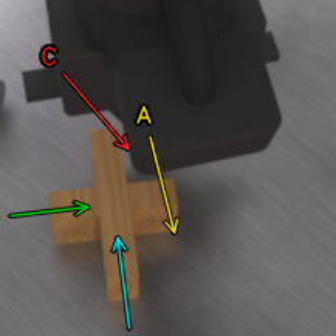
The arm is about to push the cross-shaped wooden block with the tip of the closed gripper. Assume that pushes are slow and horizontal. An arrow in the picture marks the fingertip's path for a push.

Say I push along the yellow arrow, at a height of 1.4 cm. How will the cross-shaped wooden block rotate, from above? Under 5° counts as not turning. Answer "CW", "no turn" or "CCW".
CW
